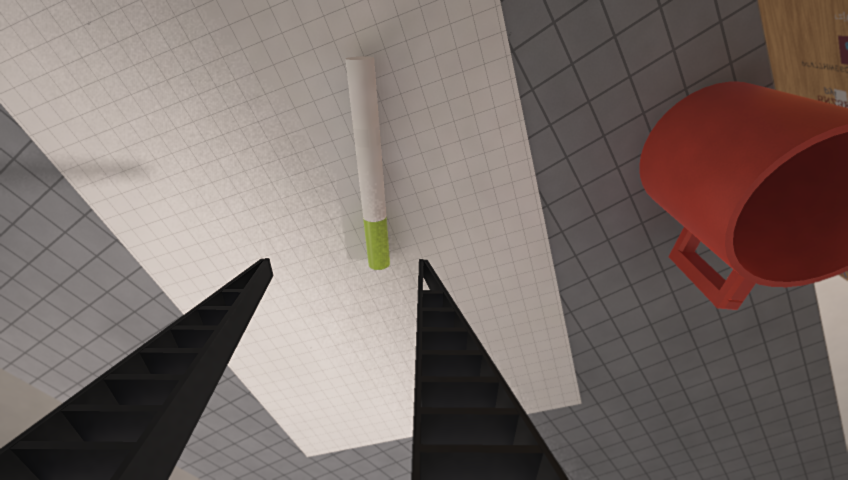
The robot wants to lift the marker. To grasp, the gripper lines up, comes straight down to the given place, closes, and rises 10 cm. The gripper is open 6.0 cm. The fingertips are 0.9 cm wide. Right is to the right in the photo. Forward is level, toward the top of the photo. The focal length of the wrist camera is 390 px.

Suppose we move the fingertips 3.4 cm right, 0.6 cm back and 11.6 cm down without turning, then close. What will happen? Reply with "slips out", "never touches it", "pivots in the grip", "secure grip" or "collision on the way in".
collision on the way in
